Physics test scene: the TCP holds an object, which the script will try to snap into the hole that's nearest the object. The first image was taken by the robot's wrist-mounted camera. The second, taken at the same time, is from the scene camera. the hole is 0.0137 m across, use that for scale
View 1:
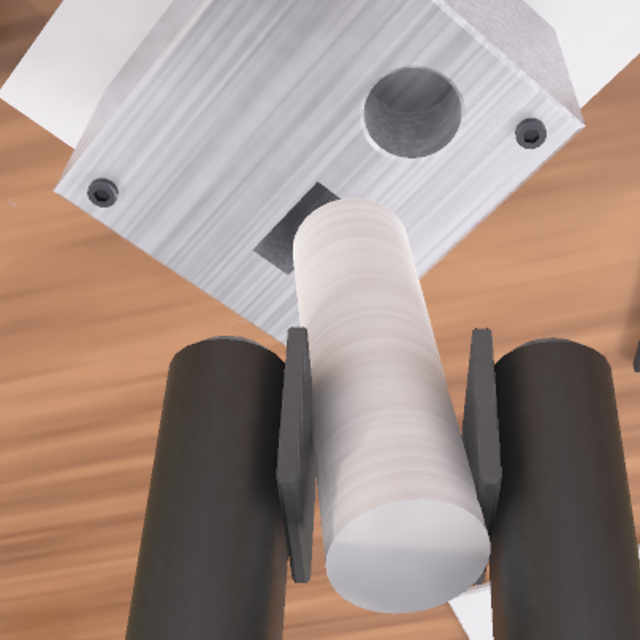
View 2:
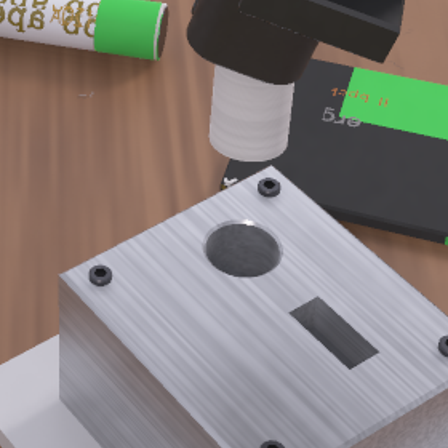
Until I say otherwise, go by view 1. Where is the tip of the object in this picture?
[350, 248]
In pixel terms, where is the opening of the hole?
[412, 116]
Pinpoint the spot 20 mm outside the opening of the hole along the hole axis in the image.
[414, 186]
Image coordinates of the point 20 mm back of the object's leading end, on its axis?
[370, 356]
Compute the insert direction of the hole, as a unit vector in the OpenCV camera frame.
[0.02, -0.59, 0.81]
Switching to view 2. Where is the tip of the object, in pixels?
[248, 138]
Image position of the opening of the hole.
[242, 248]
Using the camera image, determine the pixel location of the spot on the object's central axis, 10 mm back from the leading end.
[253, 90]
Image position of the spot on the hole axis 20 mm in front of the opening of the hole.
[249, 170]
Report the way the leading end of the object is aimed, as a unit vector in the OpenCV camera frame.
[0.03, 0.84, 0.54]
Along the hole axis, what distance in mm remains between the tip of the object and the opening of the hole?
34.6 mm
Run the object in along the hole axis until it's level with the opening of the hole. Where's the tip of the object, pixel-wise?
[235, 277]
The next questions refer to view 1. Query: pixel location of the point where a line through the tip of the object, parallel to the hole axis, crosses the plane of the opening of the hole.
[358, 115]
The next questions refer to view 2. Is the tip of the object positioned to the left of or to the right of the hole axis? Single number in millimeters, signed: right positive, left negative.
-0.8
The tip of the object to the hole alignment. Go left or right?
Right
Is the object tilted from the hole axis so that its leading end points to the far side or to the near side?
Near side
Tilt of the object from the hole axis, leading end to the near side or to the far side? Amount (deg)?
7.6° to the near side
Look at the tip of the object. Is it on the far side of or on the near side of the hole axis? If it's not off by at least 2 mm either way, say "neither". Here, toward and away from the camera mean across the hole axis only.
Near side
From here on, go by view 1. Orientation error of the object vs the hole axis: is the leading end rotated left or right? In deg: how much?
7.6° left
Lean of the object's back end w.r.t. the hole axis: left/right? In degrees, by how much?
7.6° right
